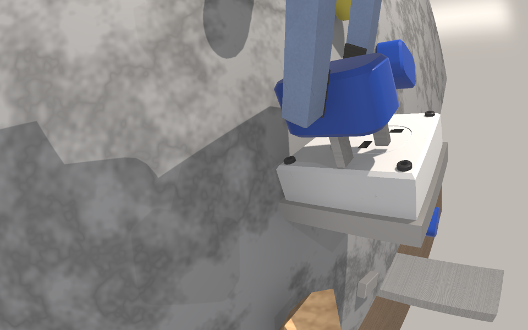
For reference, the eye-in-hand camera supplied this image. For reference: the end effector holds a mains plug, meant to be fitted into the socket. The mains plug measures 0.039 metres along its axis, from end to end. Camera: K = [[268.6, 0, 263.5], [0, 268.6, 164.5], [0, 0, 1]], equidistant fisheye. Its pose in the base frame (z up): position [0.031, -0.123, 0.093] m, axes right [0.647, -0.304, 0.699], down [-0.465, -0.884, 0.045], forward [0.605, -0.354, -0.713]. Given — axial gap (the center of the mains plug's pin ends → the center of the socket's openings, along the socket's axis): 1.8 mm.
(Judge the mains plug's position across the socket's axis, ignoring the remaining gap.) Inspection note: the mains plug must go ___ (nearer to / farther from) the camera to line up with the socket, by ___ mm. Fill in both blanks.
Farther from, 19.9 mm

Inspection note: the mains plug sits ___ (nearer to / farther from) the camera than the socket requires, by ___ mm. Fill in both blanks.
Nearer to, 19.9 mm

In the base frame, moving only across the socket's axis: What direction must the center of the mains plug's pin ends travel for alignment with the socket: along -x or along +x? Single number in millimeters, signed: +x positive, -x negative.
22.1

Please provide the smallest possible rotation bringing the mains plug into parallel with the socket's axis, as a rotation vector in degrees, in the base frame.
[0, 0, -4]

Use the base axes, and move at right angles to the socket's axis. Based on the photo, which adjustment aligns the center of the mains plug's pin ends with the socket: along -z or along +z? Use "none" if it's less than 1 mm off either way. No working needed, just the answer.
none

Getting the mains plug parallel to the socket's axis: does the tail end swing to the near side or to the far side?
far side

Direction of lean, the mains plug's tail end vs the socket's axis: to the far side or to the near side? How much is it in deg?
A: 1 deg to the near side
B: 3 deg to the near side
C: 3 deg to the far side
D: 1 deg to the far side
B

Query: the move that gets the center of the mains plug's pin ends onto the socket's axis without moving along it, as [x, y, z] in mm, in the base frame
[22.1, 0.0, -0.4]

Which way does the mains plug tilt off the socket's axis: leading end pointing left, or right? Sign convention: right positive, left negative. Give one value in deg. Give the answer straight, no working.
2

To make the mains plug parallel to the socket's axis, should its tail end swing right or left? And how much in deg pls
right, 2 deg

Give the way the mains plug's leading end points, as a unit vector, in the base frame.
[0.07, -1.00, 0.00]
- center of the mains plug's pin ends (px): [353, 154]
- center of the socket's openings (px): [370, 138]
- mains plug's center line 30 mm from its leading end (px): [335, 88]
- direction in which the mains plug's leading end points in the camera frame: [0.35, 0.85, 0.39]
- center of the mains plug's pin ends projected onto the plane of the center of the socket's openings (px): [353, 158]
